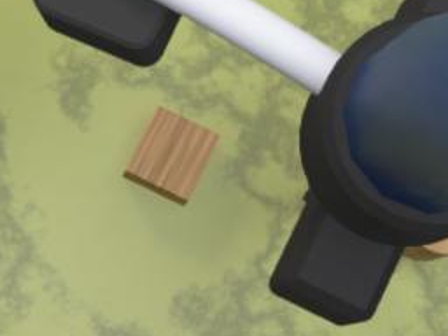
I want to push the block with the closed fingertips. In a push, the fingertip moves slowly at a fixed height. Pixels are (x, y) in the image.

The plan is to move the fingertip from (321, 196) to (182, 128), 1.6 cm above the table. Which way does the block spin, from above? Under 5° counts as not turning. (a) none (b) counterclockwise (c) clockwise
b

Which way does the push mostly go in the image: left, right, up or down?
left
